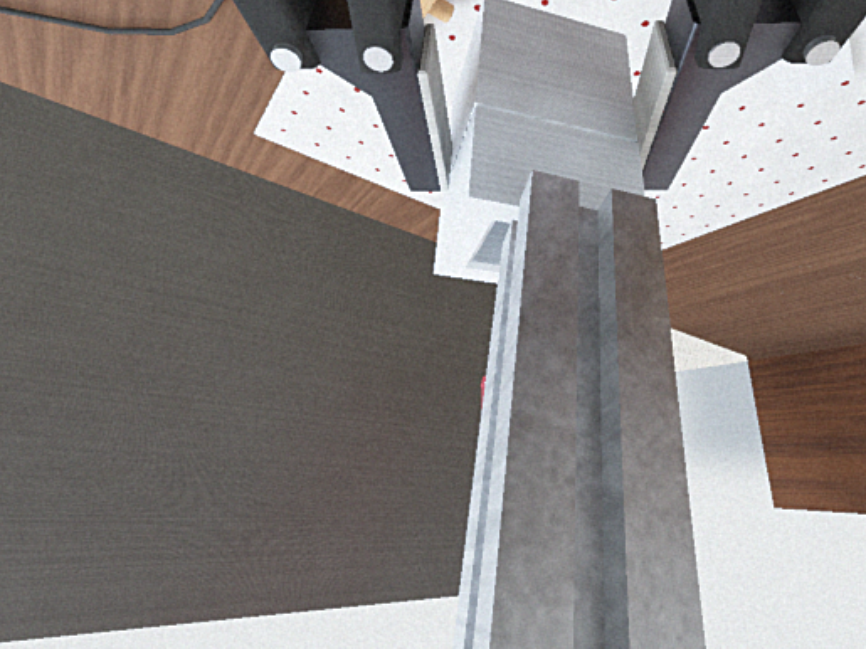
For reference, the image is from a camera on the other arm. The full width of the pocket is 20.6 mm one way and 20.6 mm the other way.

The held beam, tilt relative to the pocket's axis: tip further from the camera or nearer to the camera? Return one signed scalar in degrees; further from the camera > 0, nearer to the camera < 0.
+9
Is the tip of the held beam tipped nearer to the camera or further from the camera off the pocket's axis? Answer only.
further
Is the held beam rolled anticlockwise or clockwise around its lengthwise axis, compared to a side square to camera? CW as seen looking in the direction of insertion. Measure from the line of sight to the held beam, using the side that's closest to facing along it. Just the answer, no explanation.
clockwise
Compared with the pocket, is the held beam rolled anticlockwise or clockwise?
anticlockwise
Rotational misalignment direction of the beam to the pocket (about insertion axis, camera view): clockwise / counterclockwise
counterclockwise
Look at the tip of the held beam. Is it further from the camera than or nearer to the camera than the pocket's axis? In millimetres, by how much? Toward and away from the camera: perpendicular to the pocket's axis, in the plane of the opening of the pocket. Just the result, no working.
nearer, 20.8 mm
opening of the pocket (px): (529, 254)
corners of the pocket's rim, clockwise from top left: (496, 224), (596, 241), (556, 279), (471, 266)
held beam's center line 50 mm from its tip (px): (565, 578)
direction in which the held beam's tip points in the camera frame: [0.11, -0.81, 0.58]
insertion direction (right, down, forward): [0.04, -0.89, 0.45]
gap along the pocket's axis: 4.2 mm
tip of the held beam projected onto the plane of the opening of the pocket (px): (572, 201)
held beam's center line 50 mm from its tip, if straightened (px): (585, 576)
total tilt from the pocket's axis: 9°
